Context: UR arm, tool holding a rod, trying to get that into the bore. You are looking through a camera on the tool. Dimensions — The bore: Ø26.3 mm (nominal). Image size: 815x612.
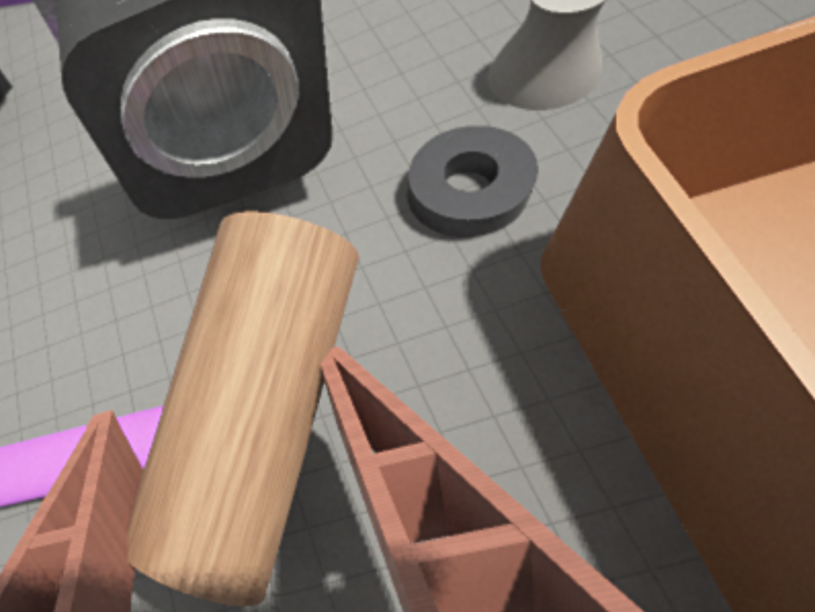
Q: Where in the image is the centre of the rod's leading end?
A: (287, 243)
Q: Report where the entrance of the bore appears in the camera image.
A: (210, 114)
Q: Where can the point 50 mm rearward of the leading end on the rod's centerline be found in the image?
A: (208, 510)
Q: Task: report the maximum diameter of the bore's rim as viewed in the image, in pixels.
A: 137 px
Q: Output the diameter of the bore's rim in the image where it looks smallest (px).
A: 106 px
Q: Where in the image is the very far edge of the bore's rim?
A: (225, 159)
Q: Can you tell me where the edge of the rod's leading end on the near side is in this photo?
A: (273, 213)
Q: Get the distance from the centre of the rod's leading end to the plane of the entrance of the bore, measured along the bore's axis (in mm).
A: 27.9 mm
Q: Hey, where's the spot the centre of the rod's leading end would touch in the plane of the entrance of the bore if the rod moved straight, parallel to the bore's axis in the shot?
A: (254, 136)
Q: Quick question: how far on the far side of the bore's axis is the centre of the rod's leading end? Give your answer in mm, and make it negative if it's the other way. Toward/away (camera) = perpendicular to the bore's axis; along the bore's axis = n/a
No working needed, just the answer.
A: 9.4
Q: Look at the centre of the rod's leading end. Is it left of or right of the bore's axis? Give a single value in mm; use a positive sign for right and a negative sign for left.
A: 7.2
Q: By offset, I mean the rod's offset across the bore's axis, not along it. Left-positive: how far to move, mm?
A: 7.2 mm
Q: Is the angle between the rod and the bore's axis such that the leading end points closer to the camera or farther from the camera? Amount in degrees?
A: closer, 13°
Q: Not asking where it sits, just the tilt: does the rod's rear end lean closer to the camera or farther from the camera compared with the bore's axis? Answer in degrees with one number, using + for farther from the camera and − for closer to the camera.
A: 13
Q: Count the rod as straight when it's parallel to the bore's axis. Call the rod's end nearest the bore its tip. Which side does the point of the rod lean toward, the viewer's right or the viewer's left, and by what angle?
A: The viewer's right, 31°
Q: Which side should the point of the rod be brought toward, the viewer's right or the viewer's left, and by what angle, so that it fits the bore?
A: The viewer's left, 31°
